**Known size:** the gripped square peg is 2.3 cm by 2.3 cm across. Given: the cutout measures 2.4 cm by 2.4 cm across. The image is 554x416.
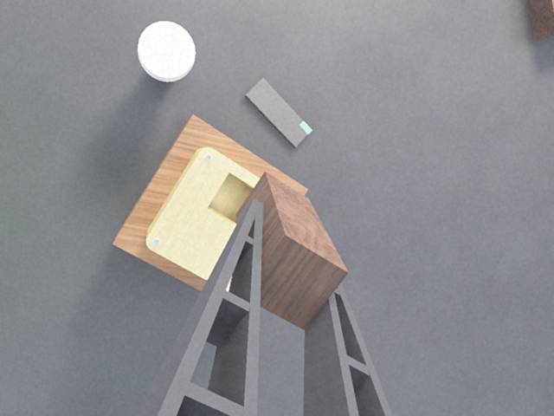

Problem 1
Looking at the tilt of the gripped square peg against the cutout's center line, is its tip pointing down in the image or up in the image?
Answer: Up

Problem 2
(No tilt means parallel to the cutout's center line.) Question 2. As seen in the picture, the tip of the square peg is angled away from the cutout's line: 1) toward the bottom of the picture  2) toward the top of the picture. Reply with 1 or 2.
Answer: 2

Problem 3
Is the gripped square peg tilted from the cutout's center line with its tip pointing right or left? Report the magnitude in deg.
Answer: 8 degrees right

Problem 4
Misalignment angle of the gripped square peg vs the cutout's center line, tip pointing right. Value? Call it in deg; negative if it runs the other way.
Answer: 8

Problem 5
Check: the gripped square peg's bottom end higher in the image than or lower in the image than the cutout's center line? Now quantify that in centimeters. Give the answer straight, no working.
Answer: 0.4 cm higher

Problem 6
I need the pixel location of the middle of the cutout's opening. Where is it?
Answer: (235, 200)

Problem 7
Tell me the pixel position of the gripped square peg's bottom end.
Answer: (272, 206)

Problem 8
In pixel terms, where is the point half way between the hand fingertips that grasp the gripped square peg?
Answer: (285, 227)

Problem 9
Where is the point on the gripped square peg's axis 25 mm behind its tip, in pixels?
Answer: (278, 227)

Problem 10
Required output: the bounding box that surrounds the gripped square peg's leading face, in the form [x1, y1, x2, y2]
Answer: [235, 171, 308, 239]

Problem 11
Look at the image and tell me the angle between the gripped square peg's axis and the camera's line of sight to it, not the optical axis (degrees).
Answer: 20

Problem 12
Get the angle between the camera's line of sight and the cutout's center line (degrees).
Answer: 11

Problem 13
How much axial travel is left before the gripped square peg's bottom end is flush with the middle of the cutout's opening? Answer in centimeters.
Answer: Can't tell exactly when looking along the axis: probably 4.8 to 7.6 cm. A side view would settle it.

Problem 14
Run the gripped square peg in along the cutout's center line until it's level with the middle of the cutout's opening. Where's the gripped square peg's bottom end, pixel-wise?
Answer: (244, 193)

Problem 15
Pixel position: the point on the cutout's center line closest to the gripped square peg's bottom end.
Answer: (260, 216)
